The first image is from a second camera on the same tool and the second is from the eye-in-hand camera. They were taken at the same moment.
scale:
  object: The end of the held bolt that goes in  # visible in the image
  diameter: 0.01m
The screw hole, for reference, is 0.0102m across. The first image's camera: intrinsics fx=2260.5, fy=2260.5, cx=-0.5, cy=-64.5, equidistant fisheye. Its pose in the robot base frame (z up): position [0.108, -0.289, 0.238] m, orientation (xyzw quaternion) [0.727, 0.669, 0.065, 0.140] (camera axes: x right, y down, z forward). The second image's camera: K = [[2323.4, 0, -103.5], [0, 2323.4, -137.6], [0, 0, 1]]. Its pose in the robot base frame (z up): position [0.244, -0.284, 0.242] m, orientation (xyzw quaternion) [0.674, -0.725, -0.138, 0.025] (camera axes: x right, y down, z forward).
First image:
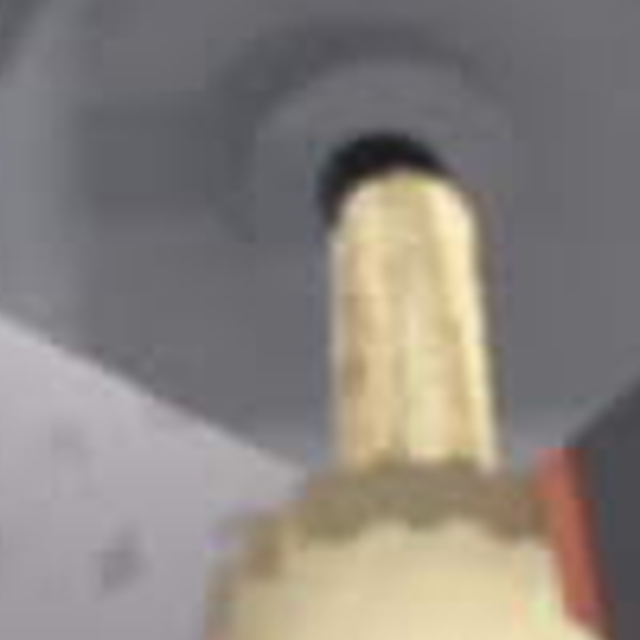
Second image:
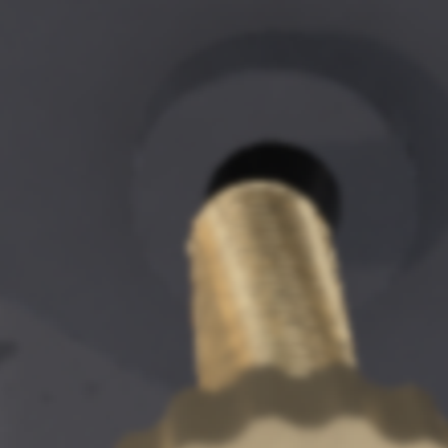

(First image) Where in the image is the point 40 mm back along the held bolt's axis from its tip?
(415, 540)
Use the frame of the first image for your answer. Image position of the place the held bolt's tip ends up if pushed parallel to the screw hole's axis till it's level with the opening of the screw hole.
(396, 191)
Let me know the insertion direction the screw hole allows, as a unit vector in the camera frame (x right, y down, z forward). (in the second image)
[0.15, -0.23, 0.96]
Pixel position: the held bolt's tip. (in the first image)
(403, 232)
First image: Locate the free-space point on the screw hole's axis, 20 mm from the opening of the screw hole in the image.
(401, 305)
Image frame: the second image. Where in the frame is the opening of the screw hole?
(273, 205)
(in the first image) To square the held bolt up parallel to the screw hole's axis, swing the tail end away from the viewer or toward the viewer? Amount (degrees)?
toward, 2°
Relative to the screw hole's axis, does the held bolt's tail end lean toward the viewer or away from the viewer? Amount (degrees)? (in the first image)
away, 2°
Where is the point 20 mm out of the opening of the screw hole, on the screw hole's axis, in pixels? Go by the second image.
(274, 318)
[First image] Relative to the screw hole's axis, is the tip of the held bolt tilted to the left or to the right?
right
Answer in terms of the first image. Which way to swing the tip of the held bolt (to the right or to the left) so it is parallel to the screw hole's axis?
left
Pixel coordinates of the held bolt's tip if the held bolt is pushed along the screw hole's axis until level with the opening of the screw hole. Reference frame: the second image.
(259, 204)
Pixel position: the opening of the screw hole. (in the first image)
(383, 191)
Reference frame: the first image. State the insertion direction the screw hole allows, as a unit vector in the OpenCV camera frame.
[0.09, -0.29, 0.95]
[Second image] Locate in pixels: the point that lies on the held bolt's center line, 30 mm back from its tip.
(284, 423)
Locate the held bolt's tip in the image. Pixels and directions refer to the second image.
(259, 245)
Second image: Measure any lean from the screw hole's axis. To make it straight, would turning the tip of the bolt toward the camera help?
Yes
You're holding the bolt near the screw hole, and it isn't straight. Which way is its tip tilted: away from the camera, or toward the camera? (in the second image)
away
